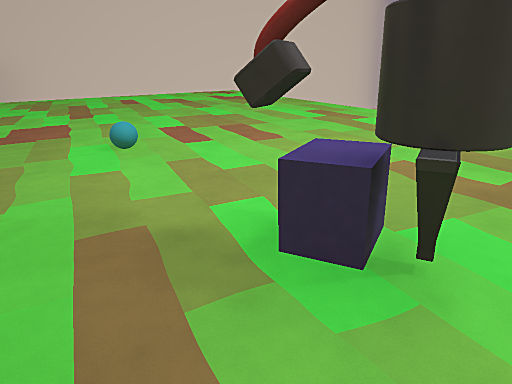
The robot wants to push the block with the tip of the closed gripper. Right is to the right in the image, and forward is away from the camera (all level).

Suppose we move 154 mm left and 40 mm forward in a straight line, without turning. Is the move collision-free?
No
